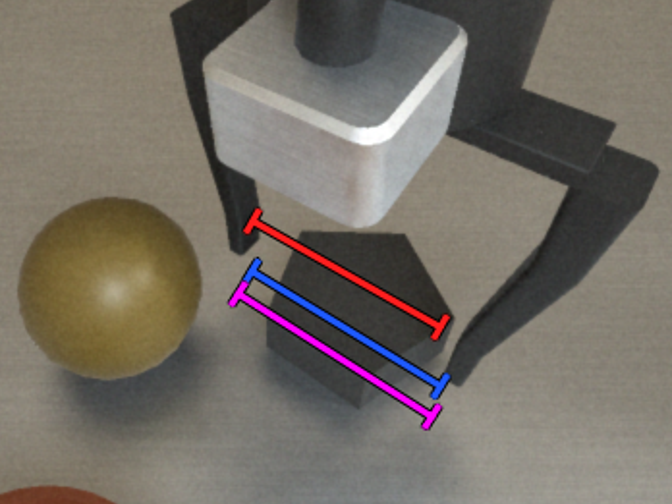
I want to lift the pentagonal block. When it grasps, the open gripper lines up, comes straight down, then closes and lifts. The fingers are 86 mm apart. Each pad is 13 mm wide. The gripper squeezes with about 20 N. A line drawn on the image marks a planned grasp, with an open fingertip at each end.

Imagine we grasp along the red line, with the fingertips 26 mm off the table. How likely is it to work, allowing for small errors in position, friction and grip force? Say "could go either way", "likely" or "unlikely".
unlikely
